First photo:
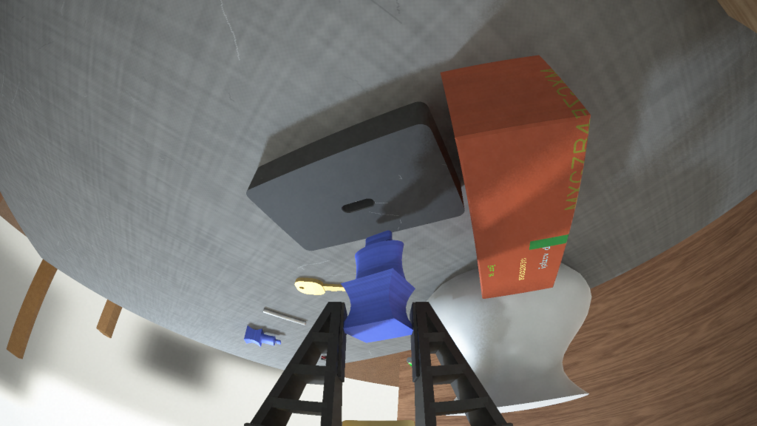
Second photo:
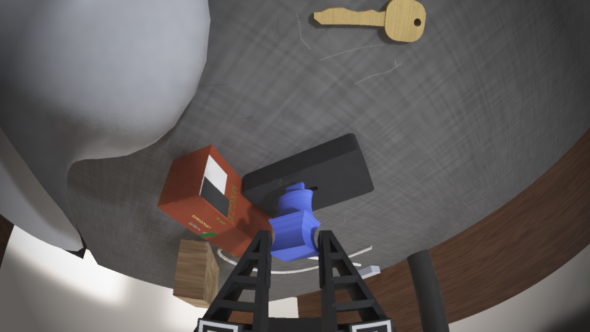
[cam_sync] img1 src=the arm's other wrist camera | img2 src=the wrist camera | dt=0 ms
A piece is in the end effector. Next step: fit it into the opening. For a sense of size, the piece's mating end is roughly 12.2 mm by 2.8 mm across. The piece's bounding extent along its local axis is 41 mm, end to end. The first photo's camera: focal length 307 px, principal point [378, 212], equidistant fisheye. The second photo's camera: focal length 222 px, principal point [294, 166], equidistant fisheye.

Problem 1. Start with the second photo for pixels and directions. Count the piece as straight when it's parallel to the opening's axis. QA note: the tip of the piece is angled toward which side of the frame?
Right
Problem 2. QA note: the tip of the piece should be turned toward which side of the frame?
Left
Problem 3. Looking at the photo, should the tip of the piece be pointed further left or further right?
It should be pointed further left.
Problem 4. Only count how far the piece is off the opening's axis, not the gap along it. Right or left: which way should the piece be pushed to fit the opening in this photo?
It should be pushed to the right.
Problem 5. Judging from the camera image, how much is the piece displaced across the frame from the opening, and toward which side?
7 mm toward the left
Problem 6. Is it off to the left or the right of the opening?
left
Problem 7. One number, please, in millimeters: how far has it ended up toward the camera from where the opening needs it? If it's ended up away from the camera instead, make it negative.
+13 mm
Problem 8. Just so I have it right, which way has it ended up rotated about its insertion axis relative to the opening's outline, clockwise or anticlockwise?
Anticlockwise
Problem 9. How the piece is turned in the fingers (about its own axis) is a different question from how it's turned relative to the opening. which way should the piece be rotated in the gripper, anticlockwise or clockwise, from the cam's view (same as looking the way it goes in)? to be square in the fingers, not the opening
clockwise
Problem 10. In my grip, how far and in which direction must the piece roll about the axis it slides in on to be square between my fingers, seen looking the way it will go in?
31° clockwise
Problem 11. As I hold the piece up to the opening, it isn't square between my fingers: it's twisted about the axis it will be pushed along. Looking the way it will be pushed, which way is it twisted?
Counterclockwise
